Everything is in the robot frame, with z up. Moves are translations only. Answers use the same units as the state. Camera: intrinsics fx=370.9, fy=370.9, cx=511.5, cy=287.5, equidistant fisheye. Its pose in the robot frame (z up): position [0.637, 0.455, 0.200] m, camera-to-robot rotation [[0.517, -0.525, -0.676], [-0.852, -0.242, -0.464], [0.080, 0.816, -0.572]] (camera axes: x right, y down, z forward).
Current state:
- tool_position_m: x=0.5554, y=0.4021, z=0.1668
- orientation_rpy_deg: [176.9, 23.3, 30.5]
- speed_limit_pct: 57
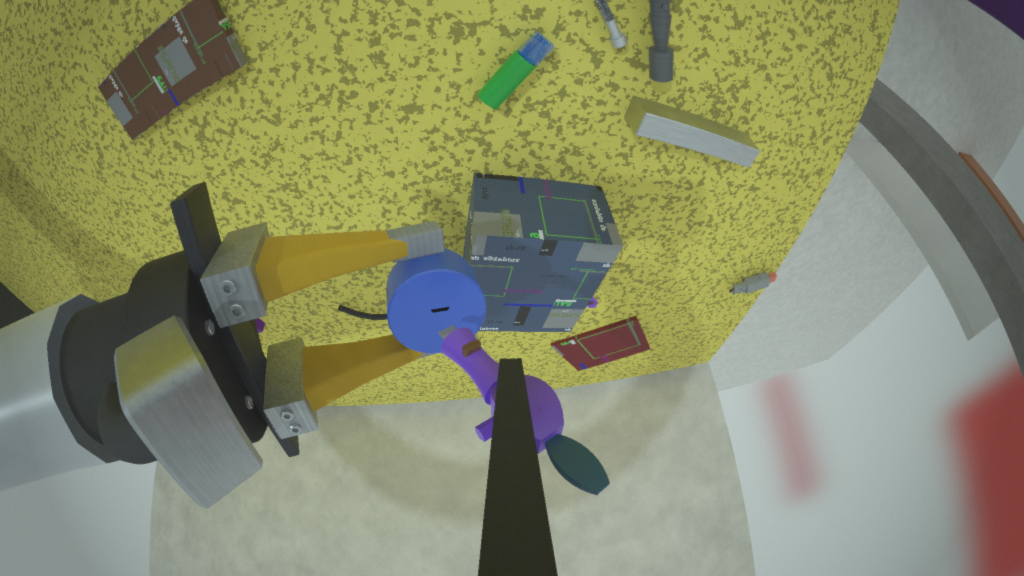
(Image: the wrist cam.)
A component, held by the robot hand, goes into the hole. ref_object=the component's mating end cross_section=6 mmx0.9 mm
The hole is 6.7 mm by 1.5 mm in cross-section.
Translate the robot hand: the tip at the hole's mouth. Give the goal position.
x=0.5501, y=0.4021, z=0.1563
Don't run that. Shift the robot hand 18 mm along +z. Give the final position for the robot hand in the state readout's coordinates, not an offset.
x=0.5554, y=0.4021, z=0.1848
